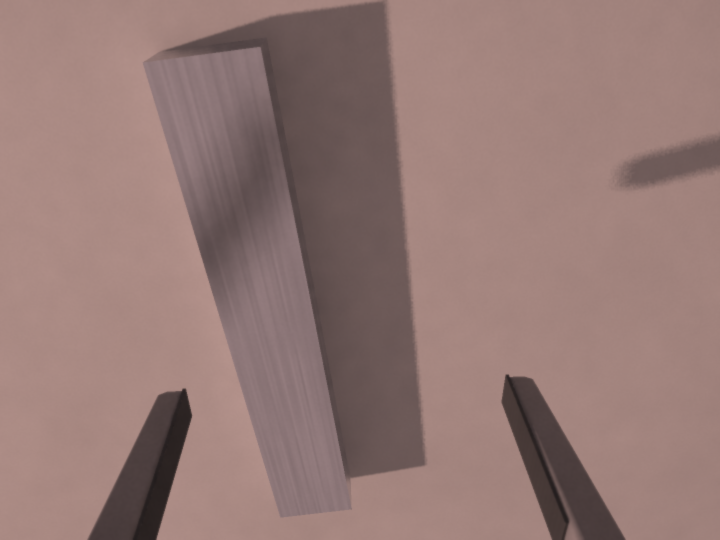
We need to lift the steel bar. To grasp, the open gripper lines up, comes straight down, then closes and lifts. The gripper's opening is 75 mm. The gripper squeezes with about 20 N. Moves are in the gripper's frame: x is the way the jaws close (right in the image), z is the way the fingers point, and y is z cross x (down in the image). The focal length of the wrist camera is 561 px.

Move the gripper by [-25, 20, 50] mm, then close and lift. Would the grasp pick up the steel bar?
Yes

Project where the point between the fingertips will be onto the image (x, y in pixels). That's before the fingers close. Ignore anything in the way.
[270, 337]

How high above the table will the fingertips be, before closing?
10 mm
